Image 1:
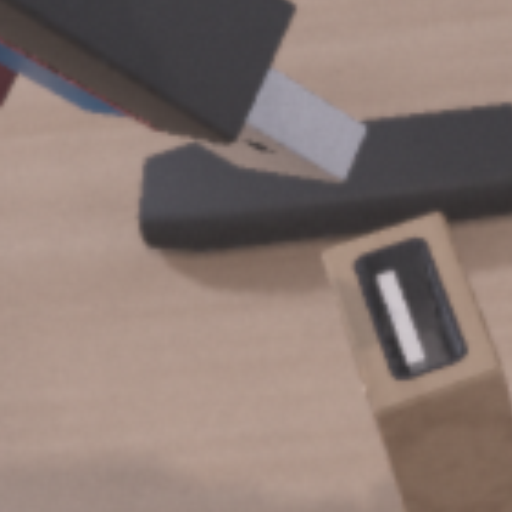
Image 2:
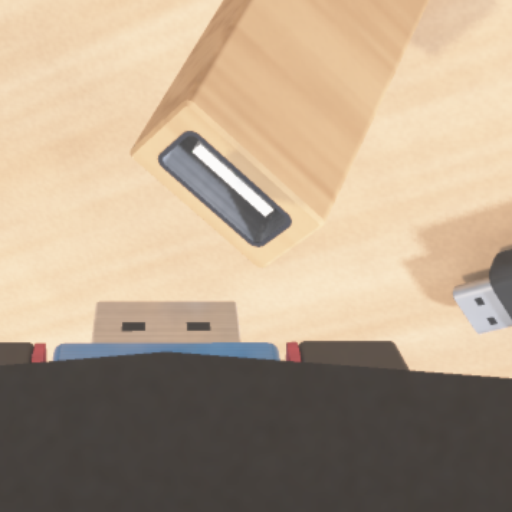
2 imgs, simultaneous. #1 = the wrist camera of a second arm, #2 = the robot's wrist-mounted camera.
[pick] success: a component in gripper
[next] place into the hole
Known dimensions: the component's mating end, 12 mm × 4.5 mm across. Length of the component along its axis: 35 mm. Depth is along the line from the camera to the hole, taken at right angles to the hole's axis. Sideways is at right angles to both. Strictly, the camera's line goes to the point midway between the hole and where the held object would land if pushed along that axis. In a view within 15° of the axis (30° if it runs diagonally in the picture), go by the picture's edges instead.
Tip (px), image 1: (303, 147)
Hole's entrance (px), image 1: (409, 307)
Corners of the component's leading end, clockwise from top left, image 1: (263, 112), (370, 127), (345, 184), (238, 167)
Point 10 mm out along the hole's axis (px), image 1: (387, 228)
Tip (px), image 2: (166, 324)
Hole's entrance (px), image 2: (224, 190)
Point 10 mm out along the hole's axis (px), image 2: (188, 258)
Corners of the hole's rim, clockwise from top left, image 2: (160, 160), (191, 132), (289, 220), (256, 244)
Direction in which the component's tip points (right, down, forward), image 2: [0.01, -0.49, 0.87]
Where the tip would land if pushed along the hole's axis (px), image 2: (249, 167)
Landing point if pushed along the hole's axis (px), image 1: (358, 326)

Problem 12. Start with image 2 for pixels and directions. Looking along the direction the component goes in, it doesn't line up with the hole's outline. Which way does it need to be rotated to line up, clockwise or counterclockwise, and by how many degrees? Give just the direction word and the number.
clockwise 41

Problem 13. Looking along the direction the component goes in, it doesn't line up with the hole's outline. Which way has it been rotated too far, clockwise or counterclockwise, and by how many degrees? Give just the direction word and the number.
counterclockwise 41

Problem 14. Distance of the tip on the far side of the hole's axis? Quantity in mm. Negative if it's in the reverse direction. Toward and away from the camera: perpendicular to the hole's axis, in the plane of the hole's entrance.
-4.1

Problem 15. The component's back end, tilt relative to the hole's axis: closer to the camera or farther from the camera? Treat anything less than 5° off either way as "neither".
Closer

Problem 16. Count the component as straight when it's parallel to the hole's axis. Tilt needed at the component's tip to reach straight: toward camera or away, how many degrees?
Toward, 30°

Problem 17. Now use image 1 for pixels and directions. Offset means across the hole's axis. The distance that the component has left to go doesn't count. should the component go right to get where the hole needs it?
yes
